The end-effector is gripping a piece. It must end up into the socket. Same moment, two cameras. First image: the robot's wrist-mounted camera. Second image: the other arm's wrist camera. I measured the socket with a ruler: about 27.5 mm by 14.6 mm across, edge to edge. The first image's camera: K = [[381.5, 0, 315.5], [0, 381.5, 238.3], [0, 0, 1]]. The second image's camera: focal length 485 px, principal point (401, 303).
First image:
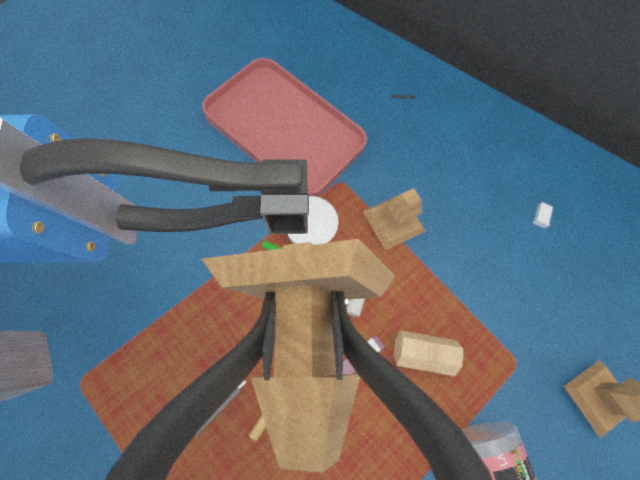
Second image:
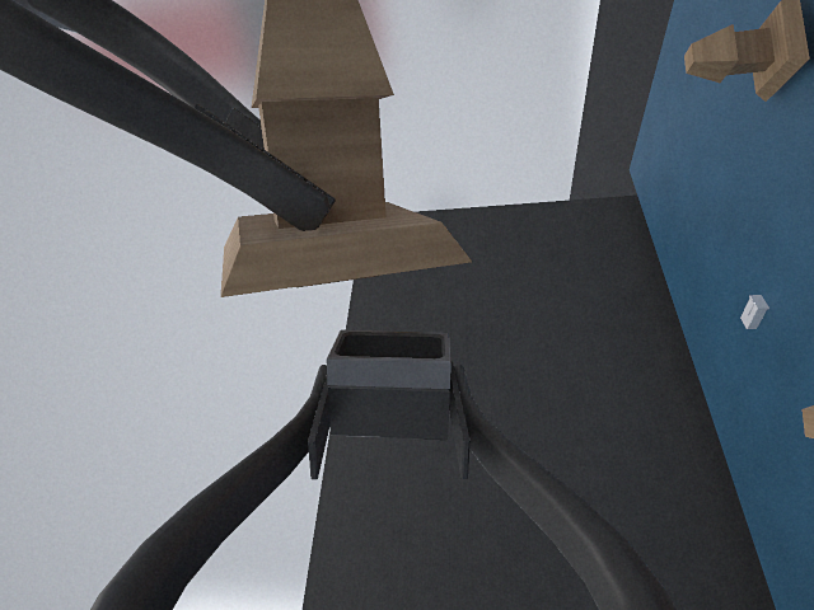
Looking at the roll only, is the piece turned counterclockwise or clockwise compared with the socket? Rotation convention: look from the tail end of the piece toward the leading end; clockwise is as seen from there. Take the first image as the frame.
Counterclockwise
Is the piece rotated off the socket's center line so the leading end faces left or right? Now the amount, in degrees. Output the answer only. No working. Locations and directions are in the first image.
0°
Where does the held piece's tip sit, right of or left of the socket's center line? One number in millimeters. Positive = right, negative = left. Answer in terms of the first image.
9
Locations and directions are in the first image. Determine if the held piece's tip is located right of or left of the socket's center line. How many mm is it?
Right, 9 mm
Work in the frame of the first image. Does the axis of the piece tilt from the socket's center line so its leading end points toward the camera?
No
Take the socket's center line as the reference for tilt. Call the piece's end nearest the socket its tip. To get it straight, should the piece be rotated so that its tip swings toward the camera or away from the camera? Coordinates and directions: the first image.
Toward the camera
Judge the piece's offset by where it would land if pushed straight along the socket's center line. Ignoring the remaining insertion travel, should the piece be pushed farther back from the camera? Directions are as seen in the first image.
Yes.
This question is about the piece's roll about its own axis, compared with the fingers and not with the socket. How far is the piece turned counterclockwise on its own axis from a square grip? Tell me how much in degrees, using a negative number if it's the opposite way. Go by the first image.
22
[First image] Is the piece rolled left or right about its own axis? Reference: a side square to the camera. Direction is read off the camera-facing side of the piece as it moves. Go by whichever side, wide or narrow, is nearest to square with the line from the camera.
Left
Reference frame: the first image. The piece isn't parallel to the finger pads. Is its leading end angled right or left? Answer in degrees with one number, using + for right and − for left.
0
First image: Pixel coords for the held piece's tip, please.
(308, 251)
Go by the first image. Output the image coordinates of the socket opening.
(286, 224)
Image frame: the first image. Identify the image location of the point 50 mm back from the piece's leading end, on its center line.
(309, 388)
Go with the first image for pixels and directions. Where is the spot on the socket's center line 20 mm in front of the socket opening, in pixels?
(285, 269)
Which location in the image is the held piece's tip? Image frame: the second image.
(335, 276)
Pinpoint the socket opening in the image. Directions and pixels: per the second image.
(391, 344)
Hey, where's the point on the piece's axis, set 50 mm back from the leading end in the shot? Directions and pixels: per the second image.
(315, 82)
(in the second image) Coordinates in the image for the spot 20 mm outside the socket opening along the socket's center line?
(390, 273)
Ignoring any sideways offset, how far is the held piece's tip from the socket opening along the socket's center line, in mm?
16 mm
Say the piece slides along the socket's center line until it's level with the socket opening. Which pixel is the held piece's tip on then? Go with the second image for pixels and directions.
(337, 328)
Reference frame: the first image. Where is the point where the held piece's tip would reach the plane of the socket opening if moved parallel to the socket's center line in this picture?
(308, 212)
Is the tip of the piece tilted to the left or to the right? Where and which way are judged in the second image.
The tip is tilted to the right.
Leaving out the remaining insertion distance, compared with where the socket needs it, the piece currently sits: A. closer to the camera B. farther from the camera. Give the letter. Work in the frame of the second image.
B
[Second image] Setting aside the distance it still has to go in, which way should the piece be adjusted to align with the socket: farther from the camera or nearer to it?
Nearer
